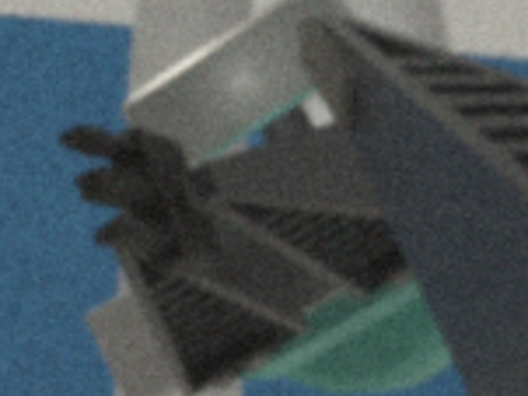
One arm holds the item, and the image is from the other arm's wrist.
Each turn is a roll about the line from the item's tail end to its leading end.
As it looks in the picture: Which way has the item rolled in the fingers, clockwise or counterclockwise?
Clockwise
